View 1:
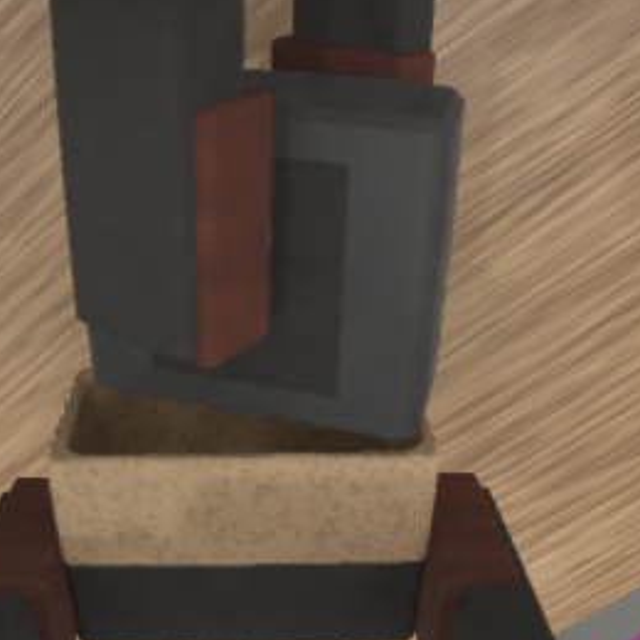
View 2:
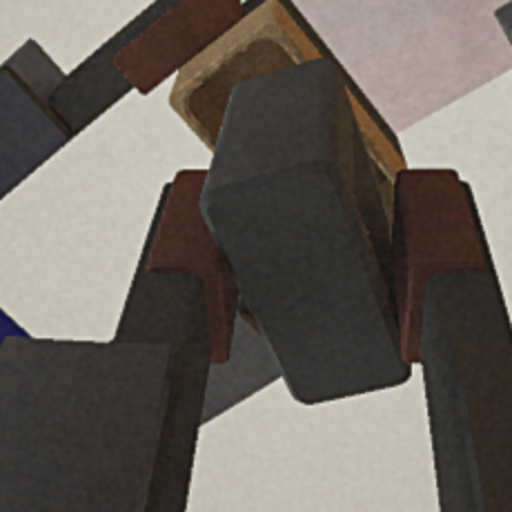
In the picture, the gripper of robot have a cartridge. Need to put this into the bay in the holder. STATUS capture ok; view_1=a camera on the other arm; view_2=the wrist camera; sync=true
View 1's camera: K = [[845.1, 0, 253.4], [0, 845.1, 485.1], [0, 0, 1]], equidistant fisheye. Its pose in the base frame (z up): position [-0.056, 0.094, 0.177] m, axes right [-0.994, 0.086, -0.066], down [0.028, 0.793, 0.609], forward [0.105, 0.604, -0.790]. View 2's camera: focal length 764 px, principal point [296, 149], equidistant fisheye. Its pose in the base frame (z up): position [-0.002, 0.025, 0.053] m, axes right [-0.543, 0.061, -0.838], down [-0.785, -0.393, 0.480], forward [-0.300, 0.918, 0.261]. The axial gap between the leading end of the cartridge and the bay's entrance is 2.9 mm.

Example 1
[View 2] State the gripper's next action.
Tilt the cartridge's back end 4° right and 3° towards the camera, pivoting on its leading end. Turn it 18° counterclockwise, as seen from its back end. Move the cartridge 3.3 mm left and 1.5 mm towards the camera. Then slide it straight in.
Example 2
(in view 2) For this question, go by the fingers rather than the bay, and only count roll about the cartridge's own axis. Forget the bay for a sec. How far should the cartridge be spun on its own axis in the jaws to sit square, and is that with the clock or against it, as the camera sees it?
18 degrees with the clock
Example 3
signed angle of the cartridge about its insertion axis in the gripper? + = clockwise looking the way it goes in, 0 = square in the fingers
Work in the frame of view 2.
-18°
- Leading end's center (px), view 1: [266, 378]
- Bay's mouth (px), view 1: [242, 406]
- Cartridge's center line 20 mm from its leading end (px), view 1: [266, 228]
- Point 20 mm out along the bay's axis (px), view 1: [239, 253]
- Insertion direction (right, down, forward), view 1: [0.01, 0.82, 0.57]
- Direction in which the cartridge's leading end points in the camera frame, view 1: [0.01, 0.77, 0.63]
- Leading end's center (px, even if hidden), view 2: [318, 169]
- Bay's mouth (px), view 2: [298, 156]
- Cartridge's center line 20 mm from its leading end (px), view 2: [316, 234]
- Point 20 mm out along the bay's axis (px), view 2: [301, 212]
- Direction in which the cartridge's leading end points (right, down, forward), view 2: [0.04, -0.47, 0.88]
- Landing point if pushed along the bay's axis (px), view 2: [317, 162]
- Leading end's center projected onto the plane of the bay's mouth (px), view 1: [266, 398]
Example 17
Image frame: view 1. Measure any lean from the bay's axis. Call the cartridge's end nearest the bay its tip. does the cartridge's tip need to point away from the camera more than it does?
no
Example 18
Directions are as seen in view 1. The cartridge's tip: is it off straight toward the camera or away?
Away, by 5°.
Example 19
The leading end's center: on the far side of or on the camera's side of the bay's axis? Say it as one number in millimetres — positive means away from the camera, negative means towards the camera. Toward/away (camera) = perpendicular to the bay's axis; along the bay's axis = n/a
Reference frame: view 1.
2.0
